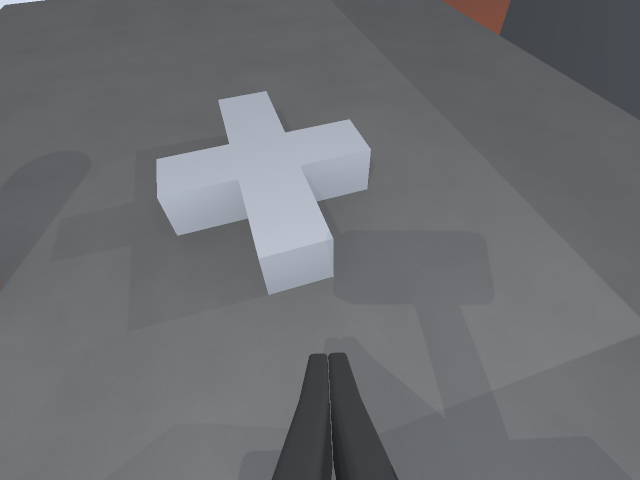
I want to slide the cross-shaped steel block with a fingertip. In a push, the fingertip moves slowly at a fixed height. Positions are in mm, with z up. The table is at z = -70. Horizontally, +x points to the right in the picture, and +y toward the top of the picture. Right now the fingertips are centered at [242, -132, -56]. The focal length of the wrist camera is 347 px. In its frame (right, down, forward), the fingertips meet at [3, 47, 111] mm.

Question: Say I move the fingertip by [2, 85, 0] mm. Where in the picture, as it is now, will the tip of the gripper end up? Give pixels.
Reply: [331, 201]

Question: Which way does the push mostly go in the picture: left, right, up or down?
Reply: up

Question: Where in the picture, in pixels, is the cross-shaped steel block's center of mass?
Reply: [267, 174]

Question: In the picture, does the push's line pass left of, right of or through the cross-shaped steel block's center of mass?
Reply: Right of it

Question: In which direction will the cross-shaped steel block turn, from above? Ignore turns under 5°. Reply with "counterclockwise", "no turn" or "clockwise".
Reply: counterclockwise

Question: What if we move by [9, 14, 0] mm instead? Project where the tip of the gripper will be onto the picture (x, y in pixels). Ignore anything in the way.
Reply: [355, 344]

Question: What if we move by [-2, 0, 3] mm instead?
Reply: [321, 382]

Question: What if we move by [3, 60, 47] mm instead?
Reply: [333, 150]

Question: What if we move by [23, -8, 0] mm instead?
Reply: [406, 411]
